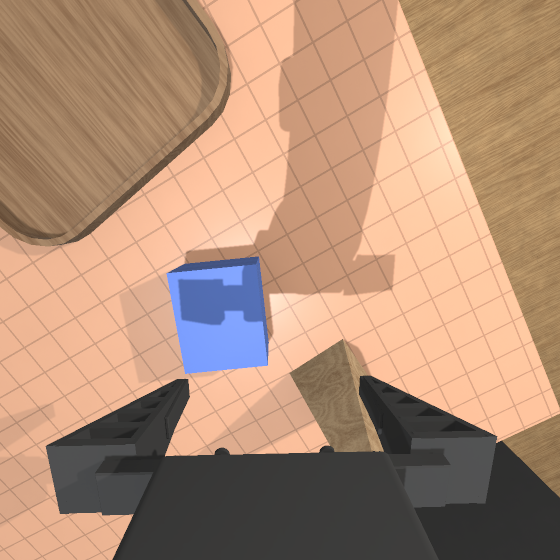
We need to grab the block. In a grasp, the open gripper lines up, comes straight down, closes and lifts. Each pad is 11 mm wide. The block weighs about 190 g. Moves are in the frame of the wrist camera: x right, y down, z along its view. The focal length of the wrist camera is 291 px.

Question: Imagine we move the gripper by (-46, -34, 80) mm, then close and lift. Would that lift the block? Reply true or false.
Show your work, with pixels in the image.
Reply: Open fingertips: (163, 309) and (276, 307)
Their height above the table: 22 mm
Way in: clear.
The fingers overlap it by 20 mm from their tips.
Width at the pads: 65 mm
Once gripped, the pads press on it about 5° from head-on.
Weight: about 190 g
Center of mass: (223, 312), 3 mm horizontally from the middle of where it's gripped
The pads can hold that.
Answer: true

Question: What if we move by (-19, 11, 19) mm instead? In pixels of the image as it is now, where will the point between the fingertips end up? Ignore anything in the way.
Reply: (243, 393)

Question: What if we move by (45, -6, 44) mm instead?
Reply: (340, 354)

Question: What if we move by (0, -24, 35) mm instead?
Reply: (275, 330)

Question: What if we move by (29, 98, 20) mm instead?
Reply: (322, 536)

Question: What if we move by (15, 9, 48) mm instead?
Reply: (297, 373)

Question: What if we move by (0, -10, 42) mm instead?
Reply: (276, 348)

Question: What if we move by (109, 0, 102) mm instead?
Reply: (399, 344)

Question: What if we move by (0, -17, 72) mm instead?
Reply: (276, 331)
